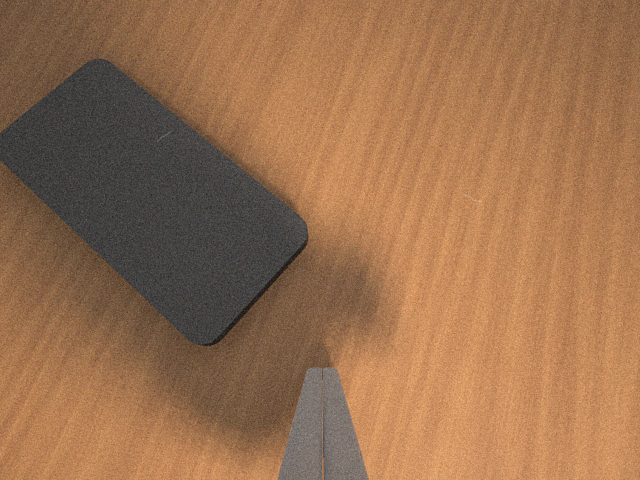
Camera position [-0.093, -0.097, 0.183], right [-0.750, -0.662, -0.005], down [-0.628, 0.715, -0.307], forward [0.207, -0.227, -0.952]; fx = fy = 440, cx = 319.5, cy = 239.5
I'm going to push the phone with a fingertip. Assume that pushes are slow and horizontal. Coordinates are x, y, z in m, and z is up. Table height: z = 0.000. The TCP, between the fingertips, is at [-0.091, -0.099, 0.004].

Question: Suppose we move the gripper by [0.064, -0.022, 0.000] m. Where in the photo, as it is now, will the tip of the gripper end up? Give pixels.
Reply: [245, 230]

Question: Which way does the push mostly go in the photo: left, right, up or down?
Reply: up

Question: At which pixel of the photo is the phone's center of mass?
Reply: [148, 189]

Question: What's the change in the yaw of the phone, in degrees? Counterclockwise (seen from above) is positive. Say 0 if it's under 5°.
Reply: 8

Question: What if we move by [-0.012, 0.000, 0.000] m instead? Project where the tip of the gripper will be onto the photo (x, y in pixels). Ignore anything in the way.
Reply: [346, 394]

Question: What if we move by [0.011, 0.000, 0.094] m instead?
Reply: [279, 323]

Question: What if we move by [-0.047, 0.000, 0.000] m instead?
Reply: [418, 460]

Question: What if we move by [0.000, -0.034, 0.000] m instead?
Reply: [377, 307]
